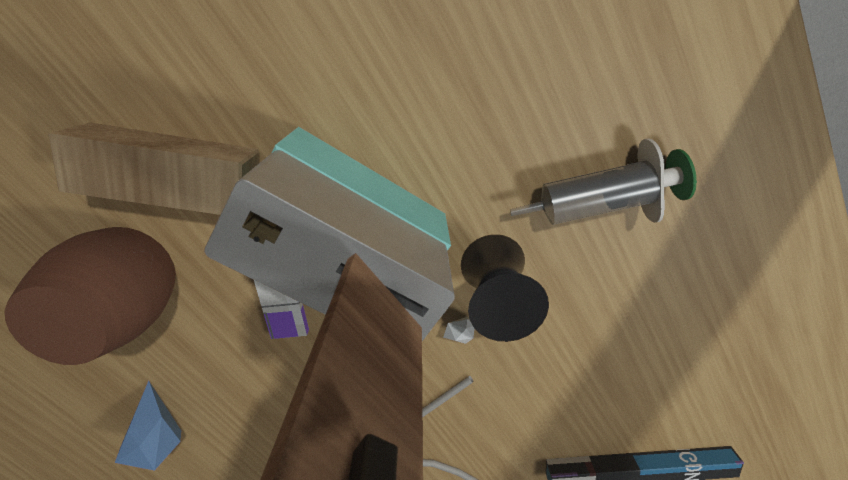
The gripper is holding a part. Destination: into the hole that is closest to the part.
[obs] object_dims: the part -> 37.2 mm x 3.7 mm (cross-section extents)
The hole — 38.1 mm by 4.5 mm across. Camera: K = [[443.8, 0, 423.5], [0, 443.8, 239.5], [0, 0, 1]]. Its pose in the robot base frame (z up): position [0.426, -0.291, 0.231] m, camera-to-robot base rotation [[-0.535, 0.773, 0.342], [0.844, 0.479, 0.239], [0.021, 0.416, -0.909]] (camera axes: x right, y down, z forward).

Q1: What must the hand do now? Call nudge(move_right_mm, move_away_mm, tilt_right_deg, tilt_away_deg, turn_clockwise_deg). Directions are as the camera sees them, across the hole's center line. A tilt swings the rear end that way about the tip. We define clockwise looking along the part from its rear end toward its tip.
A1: nudge(-1.0, 3.9, 1, 4, -20)
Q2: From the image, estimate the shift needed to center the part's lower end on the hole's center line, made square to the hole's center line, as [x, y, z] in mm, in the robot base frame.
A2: [4.0, 0.7, 0.0]
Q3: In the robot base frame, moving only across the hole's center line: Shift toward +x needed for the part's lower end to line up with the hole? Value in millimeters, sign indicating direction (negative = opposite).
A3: 4.0
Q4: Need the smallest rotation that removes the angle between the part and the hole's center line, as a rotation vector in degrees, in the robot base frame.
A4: [-3, 3, 0]
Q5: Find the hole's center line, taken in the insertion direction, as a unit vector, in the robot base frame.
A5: [0.00, 0.00, -1.00]
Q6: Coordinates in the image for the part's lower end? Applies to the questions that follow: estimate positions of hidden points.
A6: (385, 293)
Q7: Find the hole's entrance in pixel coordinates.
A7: (383, 290)
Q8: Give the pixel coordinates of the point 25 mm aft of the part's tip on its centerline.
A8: (380, 332)
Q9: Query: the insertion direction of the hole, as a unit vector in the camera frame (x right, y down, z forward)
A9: [-0.02, -0.42, 0.91]
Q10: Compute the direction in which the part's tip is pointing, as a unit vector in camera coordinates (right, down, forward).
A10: [-0.01, -0.35, 0.94]
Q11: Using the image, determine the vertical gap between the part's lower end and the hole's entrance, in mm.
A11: 8.4
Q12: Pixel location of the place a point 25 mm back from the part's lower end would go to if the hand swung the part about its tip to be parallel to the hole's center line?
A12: (381, 337)
